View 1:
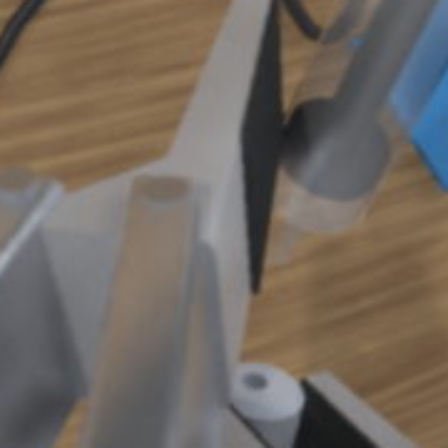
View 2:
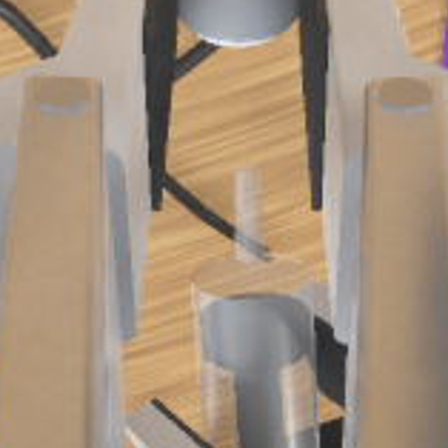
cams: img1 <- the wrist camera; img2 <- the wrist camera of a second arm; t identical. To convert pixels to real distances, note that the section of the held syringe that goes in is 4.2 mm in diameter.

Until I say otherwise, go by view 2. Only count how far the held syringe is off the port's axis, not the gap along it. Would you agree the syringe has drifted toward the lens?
No
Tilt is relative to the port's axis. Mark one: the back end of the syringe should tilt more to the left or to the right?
left
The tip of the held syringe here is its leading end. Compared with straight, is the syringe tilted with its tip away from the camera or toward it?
It's tilted with its tip away from the camera.
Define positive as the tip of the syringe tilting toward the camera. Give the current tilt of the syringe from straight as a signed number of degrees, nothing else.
-19
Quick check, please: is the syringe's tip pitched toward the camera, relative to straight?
No
